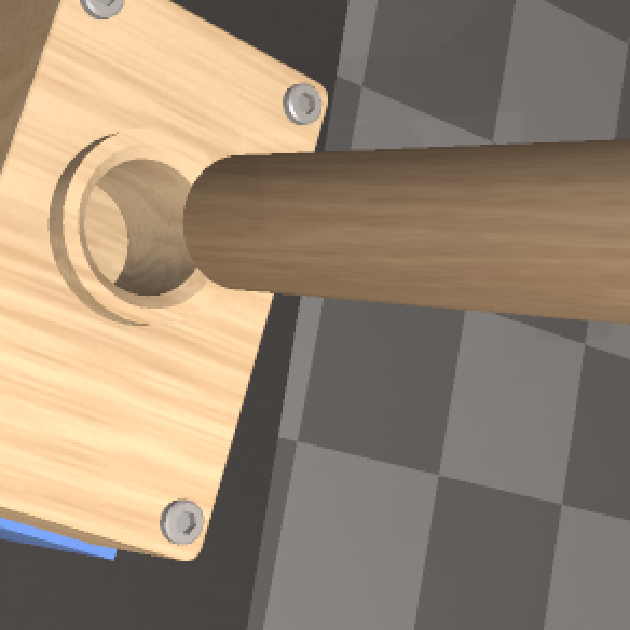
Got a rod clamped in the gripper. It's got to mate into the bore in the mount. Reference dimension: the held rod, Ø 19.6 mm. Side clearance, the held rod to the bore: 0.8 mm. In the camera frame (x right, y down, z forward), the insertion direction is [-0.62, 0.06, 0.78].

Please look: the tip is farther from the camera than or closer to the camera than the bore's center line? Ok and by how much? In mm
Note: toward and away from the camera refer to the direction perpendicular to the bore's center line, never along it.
Farther, 4.1 mm

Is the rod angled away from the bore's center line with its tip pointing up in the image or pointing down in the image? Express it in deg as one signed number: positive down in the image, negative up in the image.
-6
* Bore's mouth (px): [153, 226]
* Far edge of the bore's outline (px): [211, 216]
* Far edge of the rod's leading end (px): [277, 215]
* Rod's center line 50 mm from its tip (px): [460, 227]
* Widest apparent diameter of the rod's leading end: 107 px
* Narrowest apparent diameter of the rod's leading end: 90 px
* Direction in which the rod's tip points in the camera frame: [-0.63, -0.04, 0.78]
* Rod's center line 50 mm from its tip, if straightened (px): [458, 186]
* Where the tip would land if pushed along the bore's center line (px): [178, 231]
